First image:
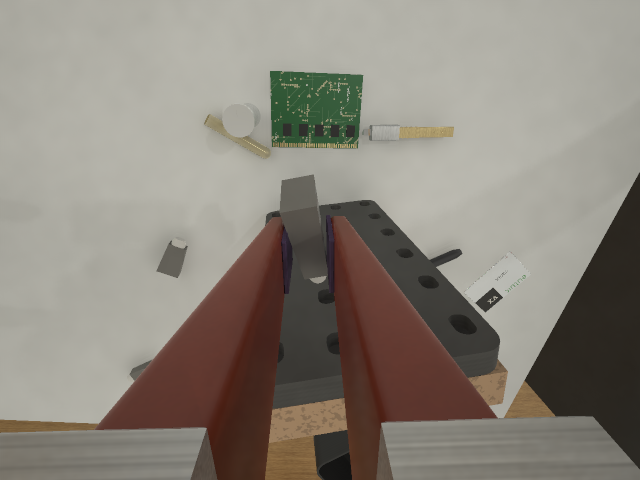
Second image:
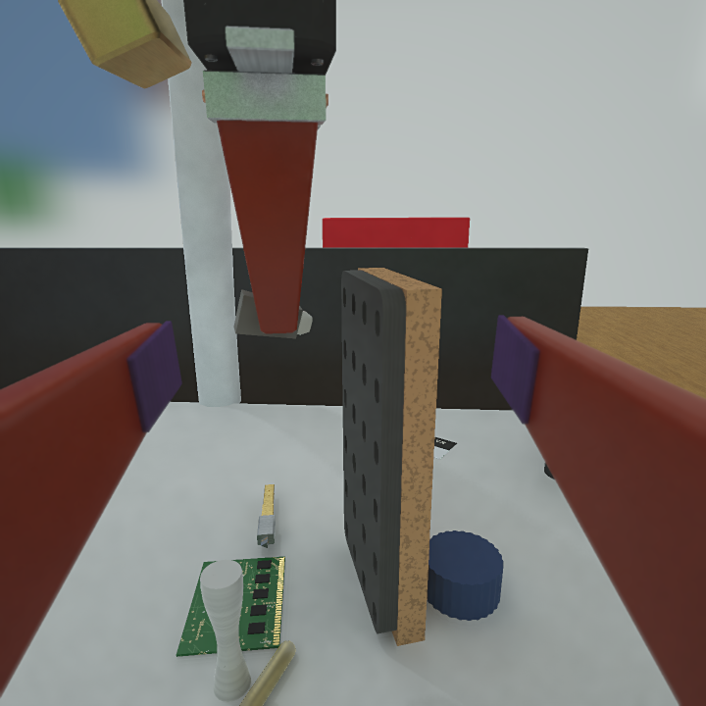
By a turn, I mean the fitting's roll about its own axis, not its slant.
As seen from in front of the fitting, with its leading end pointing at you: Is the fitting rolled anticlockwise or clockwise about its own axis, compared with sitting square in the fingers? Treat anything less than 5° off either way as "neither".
neither
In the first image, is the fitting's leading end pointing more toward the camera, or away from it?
Away
